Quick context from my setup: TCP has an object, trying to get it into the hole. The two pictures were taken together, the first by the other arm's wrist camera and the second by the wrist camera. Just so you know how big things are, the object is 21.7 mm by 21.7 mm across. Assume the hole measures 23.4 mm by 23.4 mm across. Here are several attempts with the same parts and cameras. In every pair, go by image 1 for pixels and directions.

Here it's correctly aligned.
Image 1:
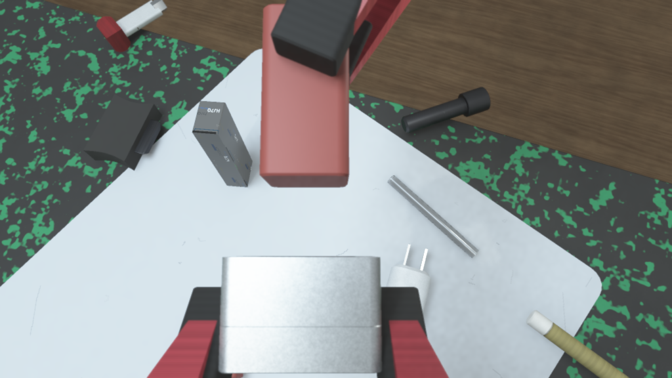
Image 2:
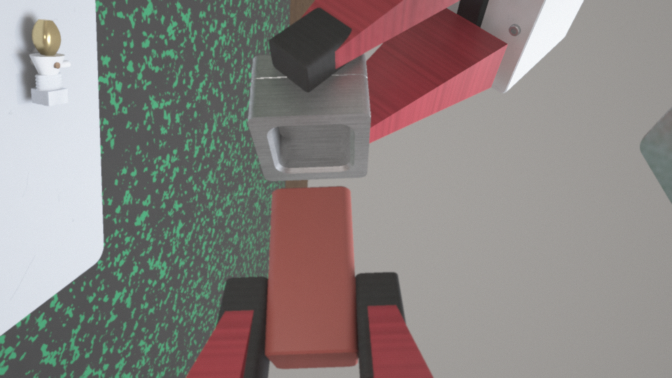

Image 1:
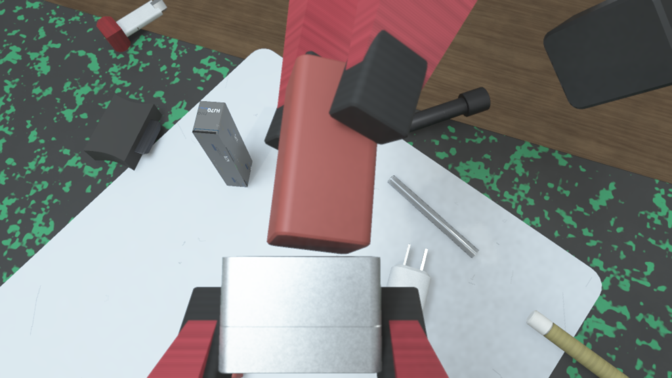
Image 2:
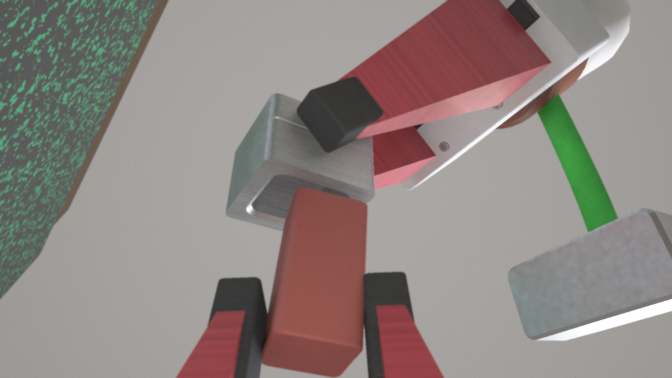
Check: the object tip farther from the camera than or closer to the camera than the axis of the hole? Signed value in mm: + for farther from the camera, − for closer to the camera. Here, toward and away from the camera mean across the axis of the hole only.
-8

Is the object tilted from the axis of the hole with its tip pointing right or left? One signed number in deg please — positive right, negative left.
-5
